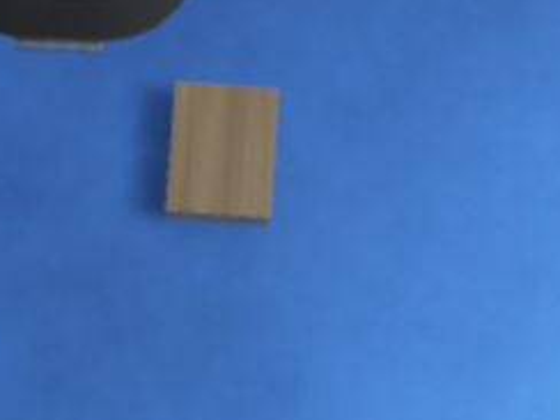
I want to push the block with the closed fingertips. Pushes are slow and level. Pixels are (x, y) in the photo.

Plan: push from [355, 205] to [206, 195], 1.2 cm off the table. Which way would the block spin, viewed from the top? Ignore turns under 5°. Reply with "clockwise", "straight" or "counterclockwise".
clockwise
